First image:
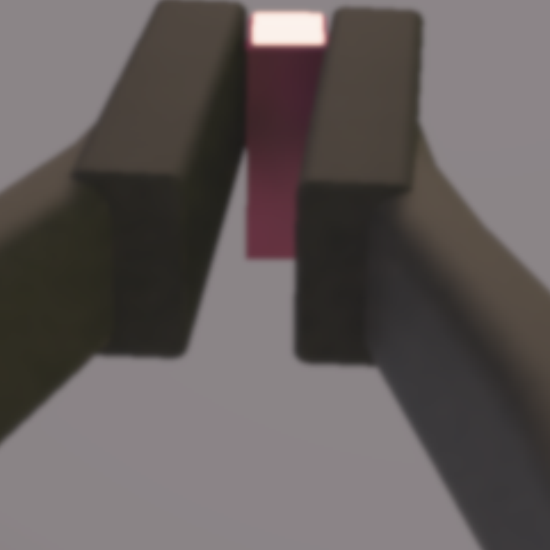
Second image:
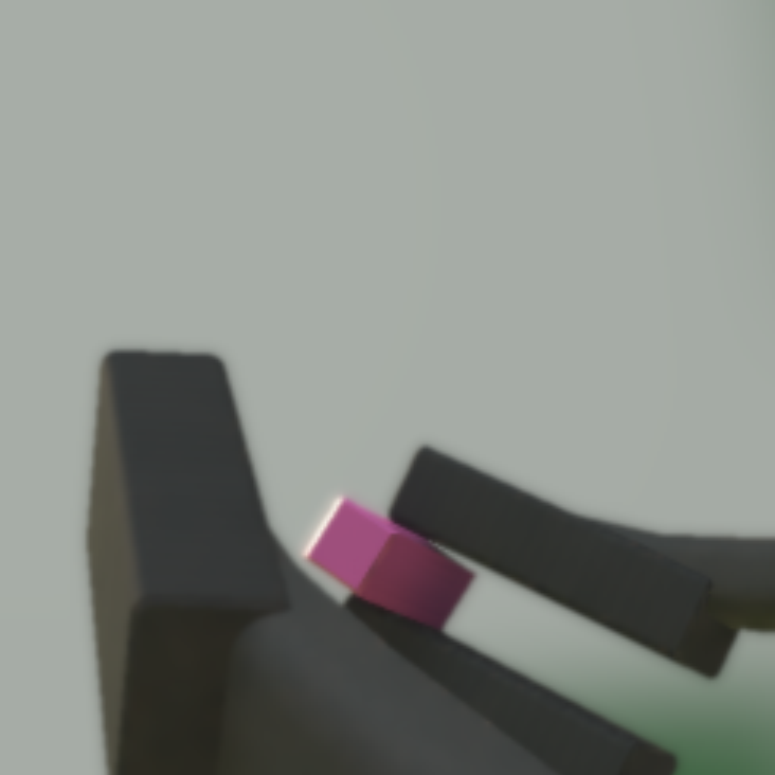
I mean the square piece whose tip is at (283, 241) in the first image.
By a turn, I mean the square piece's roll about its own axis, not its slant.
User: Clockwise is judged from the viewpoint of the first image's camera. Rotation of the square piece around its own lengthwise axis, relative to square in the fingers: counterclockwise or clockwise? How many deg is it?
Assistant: counterclockwise, 7 degrees
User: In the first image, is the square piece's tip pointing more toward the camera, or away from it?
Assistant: away
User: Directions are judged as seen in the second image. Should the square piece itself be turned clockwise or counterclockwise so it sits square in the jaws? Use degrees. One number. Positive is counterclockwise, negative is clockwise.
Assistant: 7
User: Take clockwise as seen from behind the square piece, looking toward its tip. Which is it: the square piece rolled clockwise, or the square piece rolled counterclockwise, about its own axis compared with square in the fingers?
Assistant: counterclockwise
